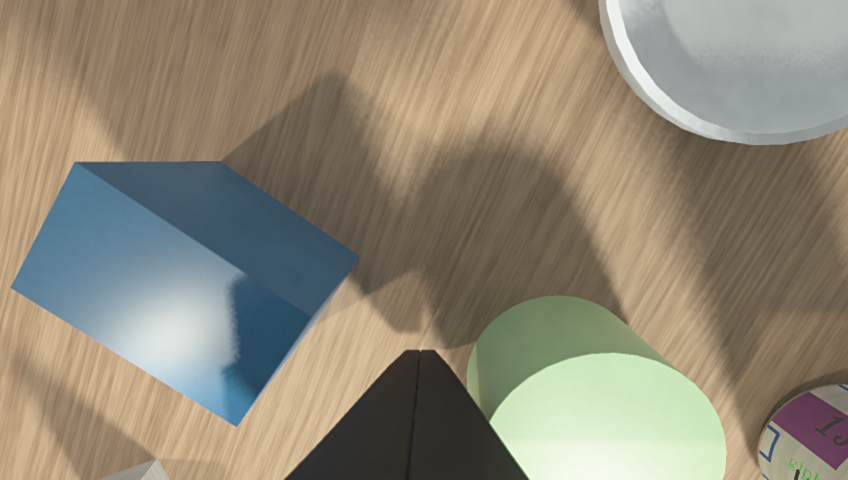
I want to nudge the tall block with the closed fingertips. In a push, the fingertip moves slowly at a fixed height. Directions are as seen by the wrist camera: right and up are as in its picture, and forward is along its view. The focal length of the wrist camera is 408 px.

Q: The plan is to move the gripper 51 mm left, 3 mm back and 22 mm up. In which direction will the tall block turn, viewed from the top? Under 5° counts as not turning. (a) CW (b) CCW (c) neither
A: a
